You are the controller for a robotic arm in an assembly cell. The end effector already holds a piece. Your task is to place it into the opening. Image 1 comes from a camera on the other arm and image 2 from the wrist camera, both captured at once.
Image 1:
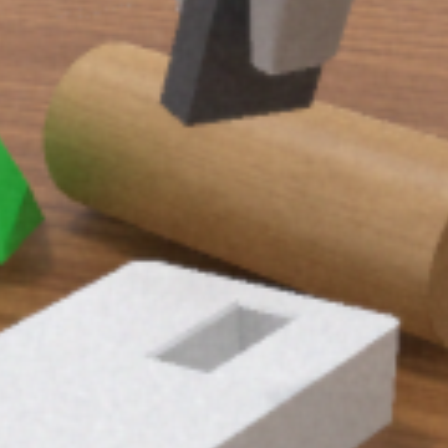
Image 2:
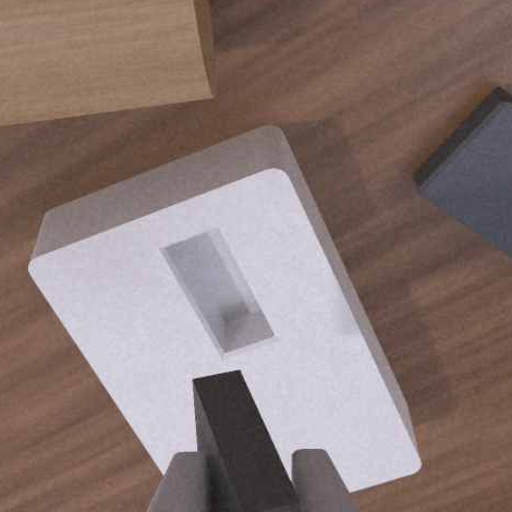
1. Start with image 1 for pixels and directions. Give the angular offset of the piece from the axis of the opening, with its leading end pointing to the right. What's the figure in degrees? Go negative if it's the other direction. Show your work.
Leading end at (234, 109)
10 mm back along its center line: (252, 42)
If it were straight, that would be at (237, 36)
The difference has a component of 15.2 px to the right
At about 7.45 px/mm, that's 15.2 / 7.45 = 2.0 mm
Its rear end leans asin(2.0 / 10) = 12° that way, so its leading end points to the left
Final answer: -12
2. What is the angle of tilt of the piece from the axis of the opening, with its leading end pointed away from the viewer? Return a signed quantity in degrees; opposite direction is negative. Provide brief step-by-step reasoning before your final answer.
If it were straight, the piece would be seen about 73° from end-on
It's seen about 64° from end-on
Its rear end leans 73 - 64 = 9° toward the viewer, so its leading end points away from the viewer
Final answer: 9
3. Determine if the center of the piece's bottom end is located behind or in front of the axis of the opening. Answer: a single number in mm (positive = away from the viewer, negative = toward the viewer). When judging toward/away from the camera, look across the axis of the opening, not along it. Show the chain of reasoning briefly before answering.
Image 1: leading end at (234, 109), opening at (224, 335)
Image 2: leading end at (218, 433), opening at (221, 295)
Let g be the gap along the axis, d the offset away from image 1's camera, and s the offset to the right in image 1
s ≈ 0.4 mm
In image 1 it looks 30.8 mm out along the axis: 0.92 g + 0.38 d = 30.8
In image 2 it looks -0.3 mm across the axis (right is positive): -0.82 d + 0.57 s = -0.3
Solving: g = 33.2 mm, d = 0.6 mm
Final answer: 0.6
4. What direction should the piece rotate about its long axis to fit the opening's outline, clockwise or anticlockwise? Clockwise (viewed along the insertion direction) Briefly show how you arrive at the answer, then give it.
Across its leading end, its midline runs from (175, 117) to (291, 100)
Matched to the opening, that would run from (195, 130) to (272, 88)
So it's rolled about 22° clockwise
Final answer: Anticlockwise
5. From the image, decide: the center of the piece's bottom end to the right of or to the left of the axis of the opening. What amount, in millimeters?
0.4 mm right
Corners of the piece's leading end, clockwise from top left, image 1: (165, 108), (281, 92), (302, 109), (186, 127)
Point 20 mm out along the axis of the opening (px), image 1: (228, 202)
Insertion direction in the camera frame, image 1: [0.03, 0.85, 0.52]
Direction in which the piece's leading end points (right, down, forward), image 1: [-0.15, 0.73, 0.67]
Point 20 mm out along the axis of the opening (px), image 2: (221, 374)
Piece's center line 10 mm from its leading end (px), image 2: (237, 482)
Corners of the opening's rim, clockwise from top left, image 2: (164, 250), (218, 229), (275, 338), (224, 356)
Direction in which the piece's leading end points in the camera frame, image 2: [-0.25, -0.43, 0.87]
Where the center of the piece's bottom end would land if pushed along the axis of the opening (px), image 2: (219, 292)
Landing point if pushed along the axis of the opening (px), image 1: (227, 333)
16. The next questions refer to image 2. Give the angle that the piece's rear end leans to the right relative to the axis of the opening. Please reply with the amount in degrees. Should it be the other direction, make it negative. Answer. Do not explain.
15
